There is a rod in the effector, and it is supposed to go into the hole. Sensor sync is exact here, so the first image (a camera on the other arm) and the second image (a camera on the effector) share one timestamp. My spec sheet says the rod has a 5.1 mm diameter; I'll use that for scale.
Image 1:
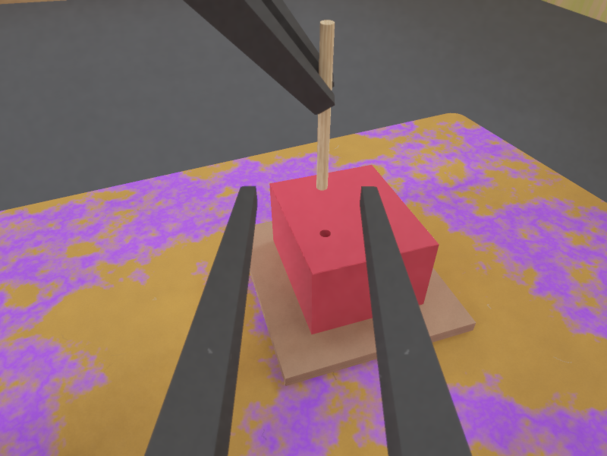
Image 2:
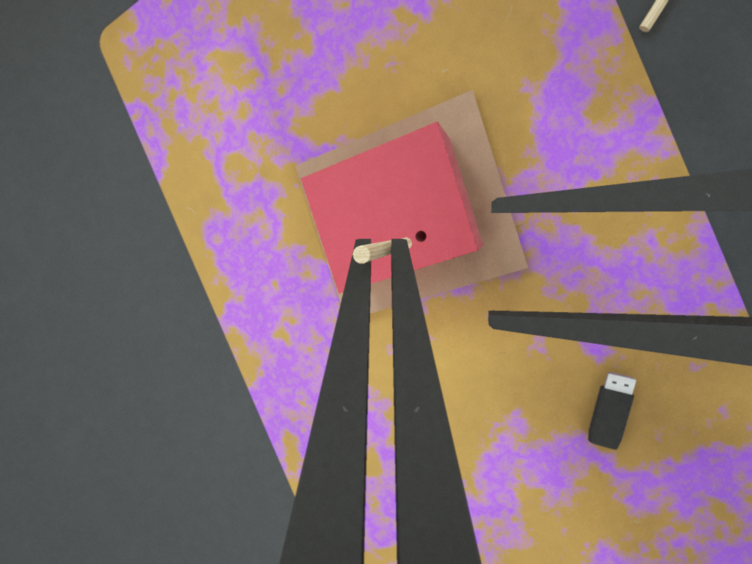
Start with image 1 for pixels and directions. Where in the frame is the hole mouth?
(325, 233)

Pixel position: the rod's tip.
(321, 187)

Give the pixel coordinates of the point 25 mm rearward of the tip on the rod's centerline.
(323, 139)

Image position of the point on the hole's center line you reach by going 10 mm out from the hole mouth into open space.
(325, 217)

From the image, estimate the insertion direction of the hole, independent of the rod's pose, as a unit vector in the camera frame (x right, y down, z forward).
[0.01, 0.77, 0.64]

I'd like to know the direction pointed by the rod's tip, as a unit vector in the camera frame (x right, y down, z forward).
[0.00, 0.74, 0.67]

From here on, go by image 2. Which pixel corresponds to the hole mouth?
(420, 236)

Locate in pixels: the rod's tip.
(406, 243)

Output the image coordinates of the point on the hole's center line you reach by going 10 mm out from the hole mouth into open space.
(416, 237)

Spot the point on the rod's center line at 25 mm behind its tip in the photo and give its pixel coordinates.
(394, 246)

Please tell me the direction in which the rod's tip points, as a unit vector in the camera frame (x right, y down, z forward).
[0.25, -0.13, 0.96]

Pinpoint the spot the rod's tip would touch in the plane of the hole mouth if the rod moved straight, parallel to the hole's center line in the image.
(418, 240)

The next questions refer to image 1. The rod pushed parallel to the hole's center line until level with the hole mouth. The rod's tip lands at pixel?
(320, 231)

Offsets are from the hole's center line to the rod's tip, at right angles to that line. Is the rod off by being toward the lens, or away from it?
Away from the lens, 1.3 mm.

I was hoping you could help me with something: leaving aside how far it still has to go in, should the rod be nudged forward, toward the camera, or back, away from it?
forward
